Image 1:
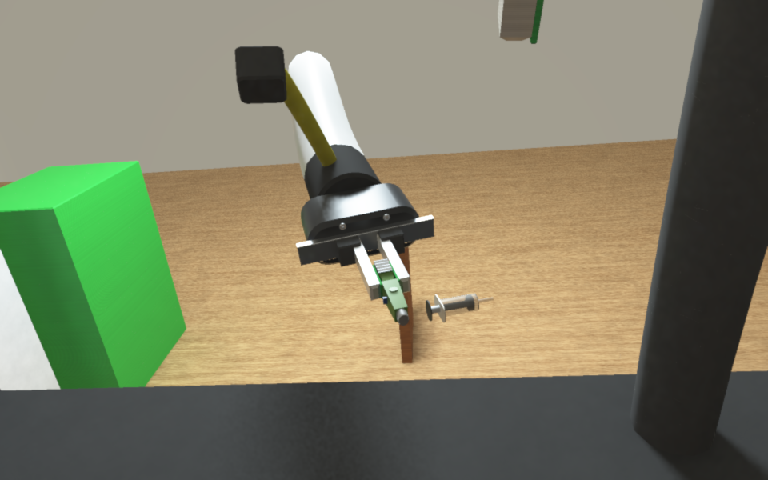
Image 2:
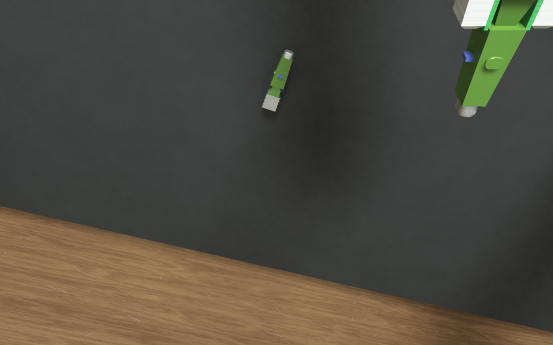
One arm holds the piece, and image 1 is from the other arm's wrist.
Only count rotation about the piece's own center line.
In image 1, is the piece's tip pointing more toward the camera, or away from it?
toward
